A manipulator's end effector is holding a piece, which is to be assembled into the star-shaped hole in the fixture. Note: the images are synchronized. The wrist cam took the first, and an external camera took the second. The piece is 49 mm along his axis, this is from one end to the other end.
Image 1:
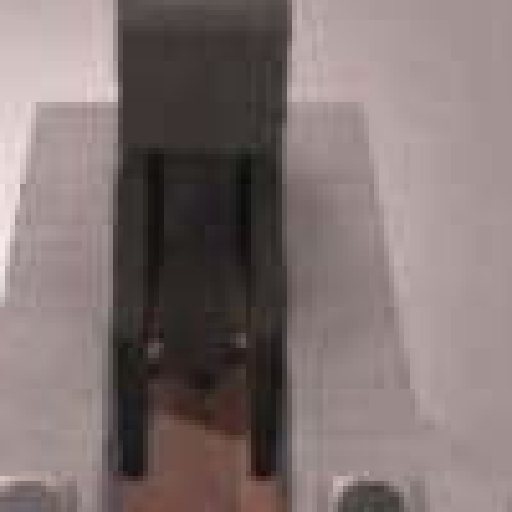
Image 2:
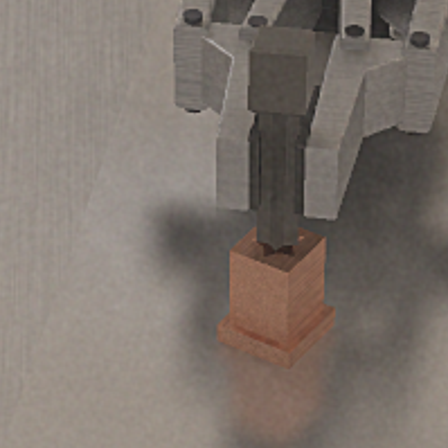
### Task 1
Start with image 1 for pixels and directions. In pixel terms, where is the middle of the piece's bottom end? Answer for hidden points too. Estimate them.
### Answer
(195, 348)

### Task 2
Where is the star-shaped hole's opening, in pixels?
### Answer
(197, 352)

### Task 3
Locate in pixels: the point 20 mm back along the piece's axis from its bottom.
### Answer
(198, 211)

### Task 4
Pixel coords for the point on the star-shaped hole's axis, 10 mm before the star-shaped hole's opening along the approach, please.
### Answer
(197, 276)

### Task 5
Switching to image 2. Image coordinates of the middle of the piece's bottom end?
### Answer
(278, 241)

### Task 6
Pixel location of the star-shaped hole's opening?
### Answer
(277, 243)

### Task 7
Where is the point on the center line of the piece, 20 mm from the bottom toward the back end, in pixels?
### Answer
(279, 161)

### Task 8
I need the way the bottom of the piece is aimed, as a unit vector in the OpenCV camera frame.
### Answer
[-0.05, 0.82, 0.57]

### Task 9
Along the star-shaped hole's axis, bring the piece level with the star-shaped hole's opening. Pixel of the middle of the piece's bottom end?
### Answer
(278, 243)

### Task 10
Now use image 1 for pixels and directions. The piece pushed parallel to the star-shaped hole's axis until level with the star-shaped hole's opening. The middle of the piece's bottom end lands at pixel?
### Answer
(195, 352)

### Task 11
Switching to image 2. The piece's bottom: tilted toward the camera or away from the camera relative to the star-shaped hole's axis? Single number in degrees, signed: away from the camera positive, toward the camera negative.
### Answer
-6

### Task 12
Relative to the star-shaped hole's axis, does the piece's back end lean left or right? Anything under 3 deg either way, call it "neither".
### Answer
neither

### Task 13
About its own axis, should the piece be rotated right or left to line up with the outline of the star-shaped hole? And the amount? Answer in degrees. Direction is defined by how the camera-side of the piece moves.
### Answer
23 deg left

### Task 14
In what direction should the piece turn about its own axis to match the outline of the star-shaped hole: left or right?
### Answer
Left

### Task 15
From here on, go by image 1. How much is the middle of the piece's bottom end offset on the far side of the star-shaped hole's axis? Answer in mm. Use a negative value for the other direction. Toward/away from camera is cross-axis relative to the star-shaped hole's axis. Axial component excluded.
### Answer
-0.1
